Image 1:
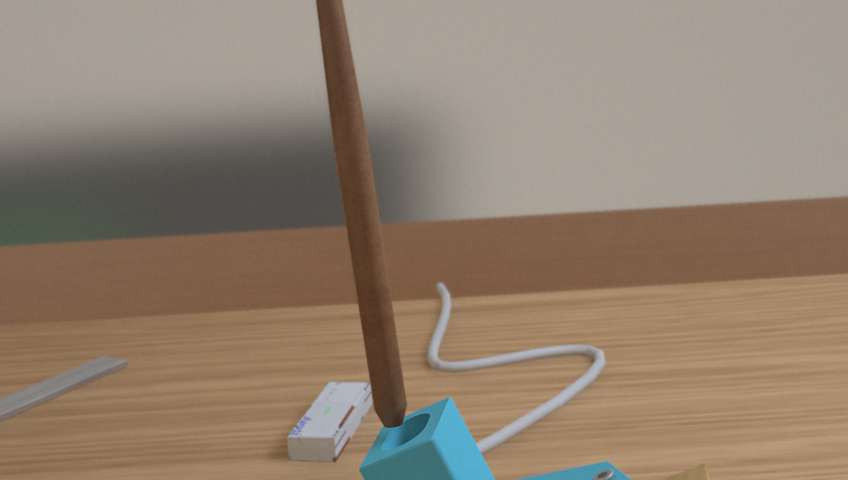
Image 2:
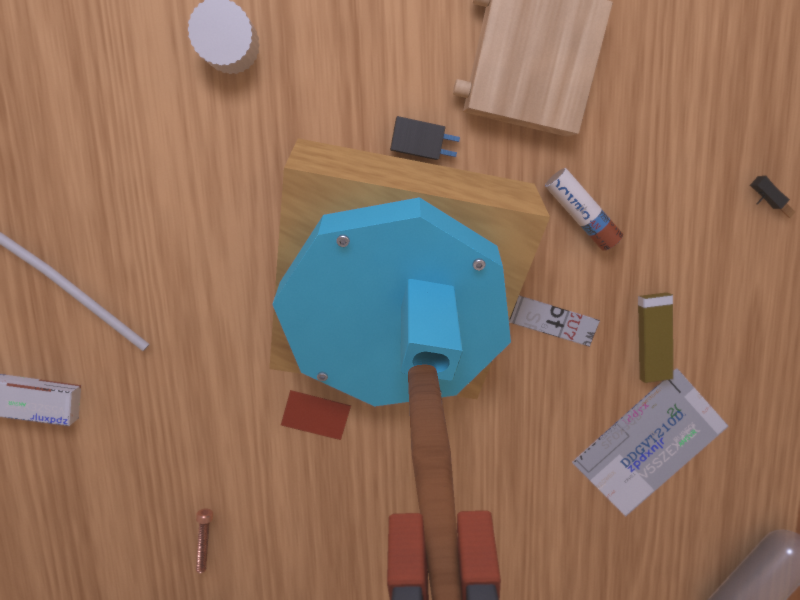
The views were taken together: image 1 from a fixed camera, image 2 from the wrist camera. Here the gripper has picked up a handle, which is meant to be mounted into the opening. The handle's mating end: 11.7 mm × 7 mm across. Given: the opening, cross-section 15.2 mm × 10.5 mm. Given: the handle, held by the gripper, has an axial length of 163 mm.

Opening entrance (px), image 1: (406, 431)
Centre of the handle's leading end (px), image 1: (393, 422)
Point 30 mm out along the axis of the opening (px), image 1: (338, 306)
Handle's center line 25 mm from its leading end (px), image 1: (375, 308)
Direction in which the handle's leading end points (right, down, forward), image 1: [0.14, 0.98, 0.15]
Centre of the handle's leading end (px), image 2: (422, 369)
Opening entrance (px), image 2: (431, 362)
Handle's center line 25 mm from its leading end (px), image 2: (425, 397)
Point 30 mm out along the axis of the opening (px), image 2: (434, 418)
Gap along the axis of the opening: 2.0 mm
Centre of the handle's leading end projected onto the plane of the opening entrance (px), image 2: (421, 366)
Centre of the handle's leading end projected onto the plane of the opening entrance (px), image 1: (397, 430)
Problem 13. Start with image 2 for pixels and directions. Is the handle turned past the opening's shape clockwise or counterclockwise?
counterclockwise
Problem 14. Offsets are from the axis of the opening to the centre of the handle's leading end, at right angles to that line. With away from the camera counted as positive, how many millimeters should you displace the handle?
-1.9 mm
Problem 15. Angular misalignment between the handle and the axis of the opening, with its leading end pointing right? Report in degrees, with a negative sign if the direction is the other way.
-2
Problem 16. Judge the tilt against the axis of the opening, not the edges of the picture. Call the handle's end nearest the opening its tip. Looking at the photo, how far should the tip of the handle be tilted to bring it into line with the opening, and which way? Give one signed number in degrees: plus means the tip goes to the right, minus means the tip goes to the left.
2°
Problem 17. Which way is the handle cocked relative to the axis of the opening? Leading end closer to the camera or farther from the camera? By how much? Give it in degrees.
20 deg farther
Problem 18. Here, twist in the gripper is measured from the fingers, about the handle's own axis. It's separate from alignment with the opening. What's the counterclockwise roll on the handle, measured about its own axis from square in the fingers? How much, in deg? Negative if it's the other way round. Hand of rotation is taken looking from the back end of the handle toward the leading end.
0
